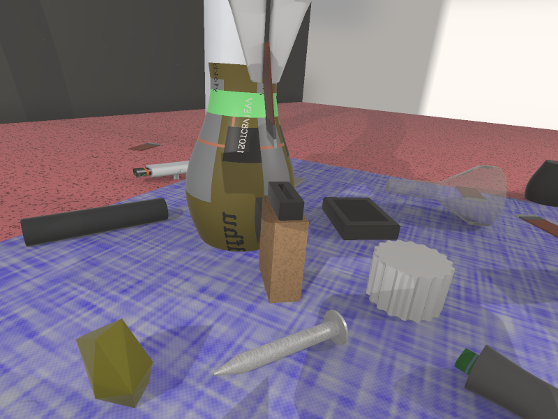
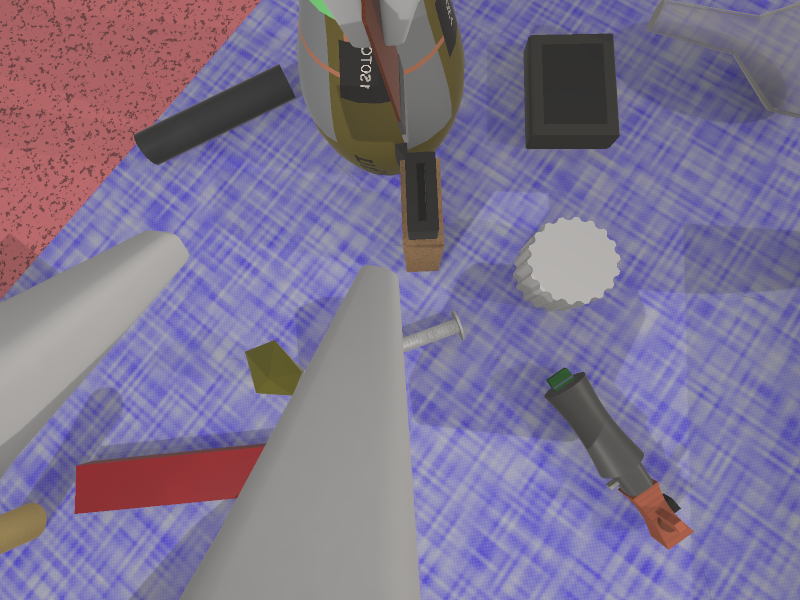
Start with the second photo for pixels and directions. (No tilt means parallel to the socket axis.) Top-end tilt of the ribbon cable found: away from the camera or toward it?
The top end is tilted 3° toward the camera.
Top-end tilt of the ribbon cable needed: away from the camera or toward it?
The top end needs tilting 3° away from the camera.
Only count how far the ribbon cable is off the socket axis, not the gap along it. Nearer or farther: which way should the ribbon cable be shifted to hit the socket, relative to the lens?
Nearer
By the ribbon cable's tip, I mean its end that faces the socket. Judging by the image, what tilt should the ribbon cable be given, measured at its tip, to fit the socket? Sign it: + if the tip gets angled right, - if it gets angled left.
-8°
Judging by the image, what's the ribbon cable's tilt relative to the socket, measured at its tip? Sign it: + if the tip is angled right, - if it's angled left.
8°
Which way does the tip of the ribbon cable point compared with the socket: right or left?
Right
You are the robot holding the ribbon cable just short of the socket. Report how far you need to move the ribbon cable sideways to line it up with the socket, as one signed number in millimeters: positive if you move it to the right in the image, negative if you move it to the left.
+4.2 mm
